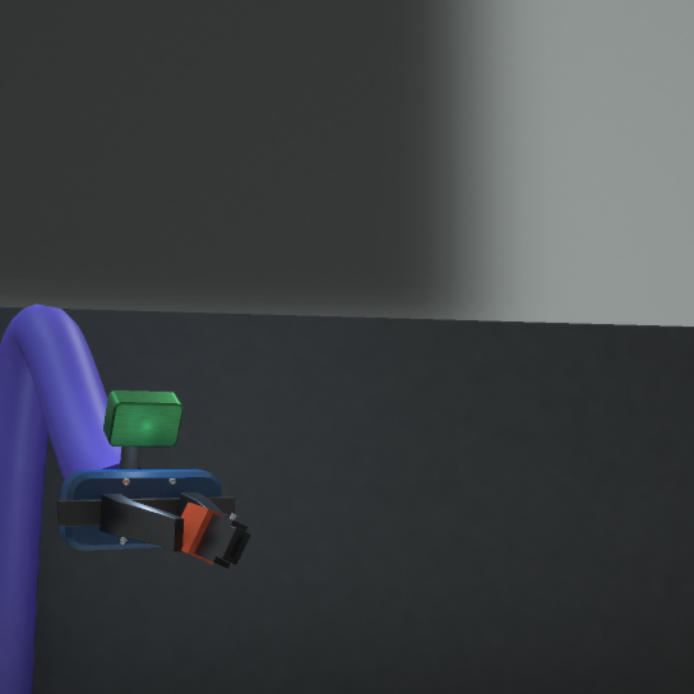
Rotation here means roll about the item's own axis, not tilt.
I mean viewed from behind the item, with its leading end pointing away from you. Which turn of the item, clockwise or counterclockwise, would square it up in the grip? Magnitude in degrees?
Clockwise, 25°
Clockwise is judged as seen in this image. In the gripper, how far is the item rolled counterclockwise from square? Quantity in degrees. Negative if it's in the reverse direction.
-25
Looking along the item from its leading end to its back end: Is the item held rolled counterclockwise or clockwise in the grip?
Clockwise
